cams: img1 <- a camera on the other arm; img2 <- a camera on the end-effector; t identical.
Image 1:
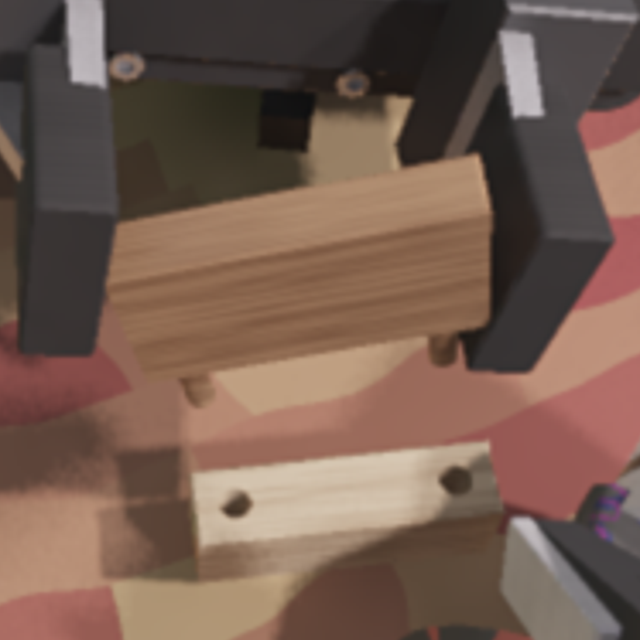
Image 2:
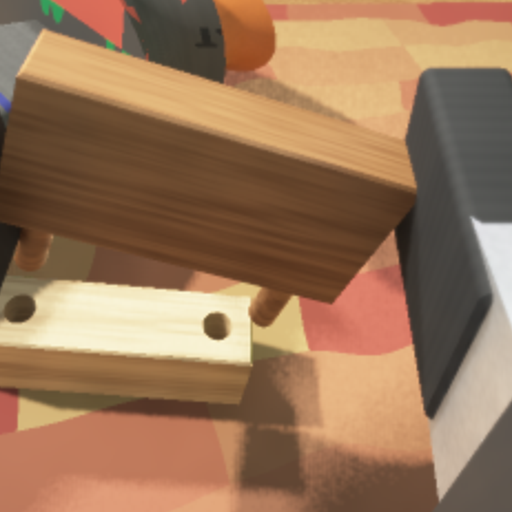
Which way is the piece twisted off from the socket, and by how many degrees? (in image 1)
Clockwise, 2°
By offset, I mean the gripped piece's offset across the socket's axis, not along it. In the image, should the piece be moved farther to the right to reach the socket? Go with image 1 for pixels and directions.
Yes
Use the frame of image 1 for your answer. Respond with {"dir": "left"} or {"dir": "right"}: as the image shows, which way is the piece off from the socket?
{"dir": "left"}
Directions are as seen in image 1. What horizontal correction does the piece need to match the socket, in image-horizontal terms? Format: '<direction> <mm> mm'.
right 6.4 mm
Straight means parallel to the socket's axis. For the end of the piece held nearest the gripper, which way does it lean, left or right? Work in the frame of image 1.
left
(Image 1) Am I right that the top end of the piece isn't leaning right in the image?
Yes
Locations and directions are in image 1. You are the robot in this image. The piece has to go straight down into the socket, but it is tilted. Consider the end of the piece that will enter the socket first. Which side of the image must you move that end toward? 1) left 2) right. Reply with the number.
1
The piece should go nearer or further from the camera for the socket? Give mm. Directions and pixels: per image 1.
Nearer, 5.6 mm.
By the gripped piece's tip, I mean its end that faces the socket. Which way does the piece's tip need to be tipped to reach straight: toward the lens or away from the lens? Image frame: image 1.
Toward the lens, by 3°.
